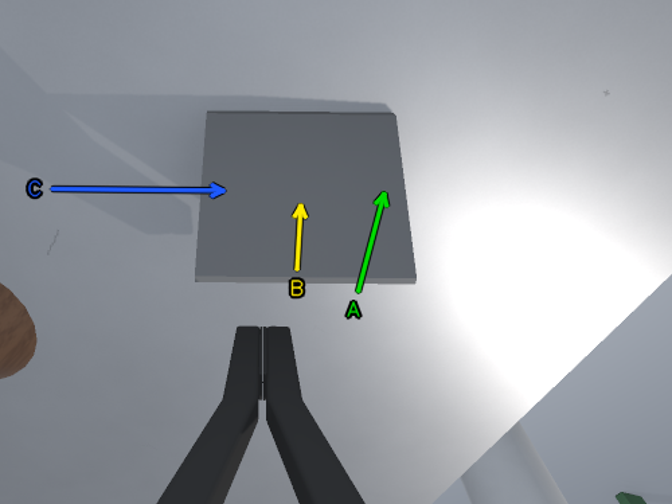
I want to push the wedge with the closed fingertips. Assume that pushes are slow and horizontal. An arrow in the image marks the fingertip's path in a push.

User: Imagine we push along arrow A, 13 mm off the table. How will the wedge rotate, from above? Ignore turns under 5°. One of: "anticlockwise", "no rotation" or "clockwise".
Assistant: anticlockwise
